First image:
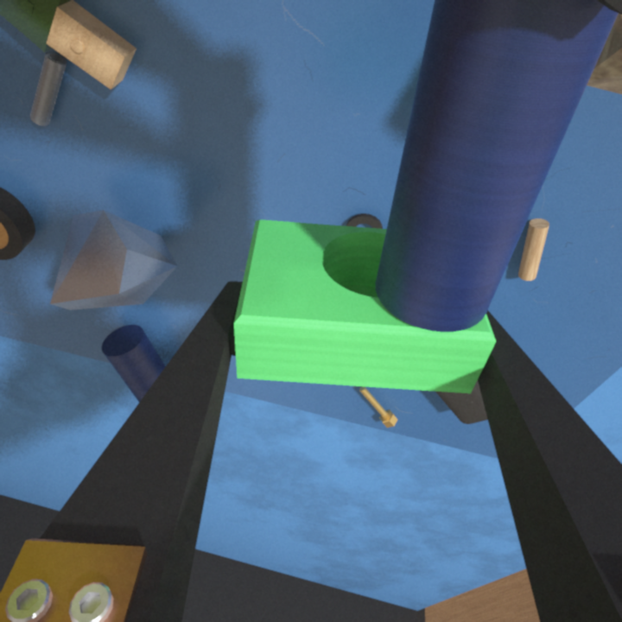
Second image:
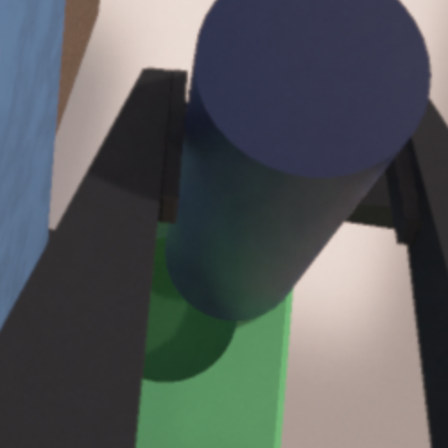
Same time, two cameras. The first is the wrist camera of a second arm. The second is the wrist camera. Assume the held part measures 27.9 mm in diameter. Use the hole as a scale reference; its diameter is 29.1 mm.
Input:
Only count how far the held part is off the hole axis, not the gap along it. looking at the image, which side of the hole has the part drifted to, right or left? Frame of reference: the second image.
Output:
right
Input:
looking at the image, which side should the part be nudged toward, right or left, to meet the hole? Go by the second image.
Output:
left
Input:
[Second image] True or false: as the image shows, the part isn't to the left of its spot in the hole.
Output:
True
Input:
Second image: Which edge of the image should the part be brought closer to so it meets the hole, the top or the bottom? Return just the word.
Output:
bottom
